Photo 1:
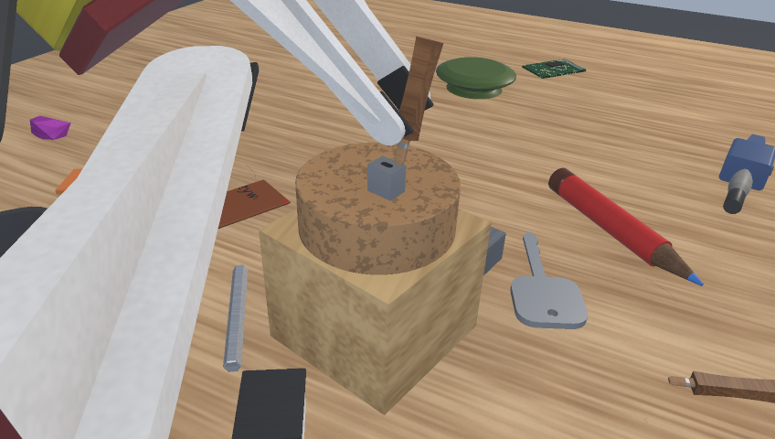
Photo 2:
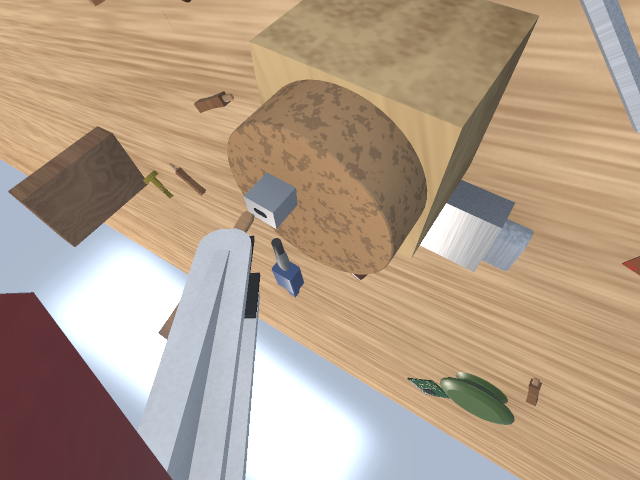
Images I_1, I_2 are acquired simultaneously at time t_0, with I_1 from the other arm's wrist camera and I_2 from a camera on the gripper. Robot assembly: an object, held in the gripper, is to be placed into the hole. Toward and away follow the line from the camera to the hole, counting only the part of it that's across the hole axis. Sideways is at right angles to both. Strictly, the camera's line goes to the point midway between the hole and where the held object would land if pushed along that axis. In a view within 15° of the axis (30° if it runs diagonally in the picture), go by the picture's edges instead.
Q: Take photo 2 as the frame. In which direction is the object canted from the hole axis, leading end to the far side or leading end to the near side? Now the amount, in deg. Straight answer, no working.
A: near side, 18 deg

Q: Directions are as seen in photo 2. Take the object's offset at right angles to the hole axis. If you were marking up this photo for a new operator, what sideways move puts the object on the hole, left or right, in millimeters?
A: Right, 2 mm

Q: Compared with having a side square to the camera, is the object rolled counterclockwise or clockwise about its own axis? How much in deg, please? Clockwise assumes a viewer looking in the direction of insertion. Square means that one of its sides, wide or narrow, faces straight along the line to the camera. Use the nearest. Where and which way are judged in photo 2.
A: Hard to tell from this view: probably between 23 deg counterclockwise and 55 deg counterclockwise. I'd look again from closer, or from another side.

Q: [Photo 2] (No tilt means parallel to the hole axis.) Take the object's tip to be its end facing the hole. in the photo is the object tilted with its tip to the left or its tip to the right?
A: left

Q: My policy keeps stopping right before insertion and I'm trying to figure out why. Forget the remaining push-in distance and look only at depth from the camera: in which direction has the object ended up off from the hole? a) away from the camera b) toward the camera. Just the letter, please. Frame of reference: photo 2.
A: a

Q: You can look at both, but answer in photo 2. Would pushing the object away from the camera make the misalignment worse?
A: Yes
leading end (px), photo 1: (398, 164)
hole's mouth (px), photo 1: (386, 164)
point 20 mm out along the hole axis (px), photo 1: (388, 99)
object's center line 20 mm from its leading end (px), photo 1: (415, 95)
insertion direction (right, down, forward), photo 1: [-0.03, 0.83, 0.56]
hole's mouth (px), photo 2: (260, 213)
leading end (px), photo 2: (250, 212)
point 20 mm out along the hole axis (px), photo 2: (202, 275)
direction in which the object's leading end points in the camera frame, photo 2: [0.50, -0.86, 0.09]
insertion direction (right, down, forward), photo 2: [0.56, -0.71, 0.42]
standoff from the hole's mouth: 0.1 cm
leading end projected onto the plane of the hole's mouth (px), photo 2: (251, 211)
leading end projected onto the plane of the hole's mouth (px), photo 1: (398, 166)
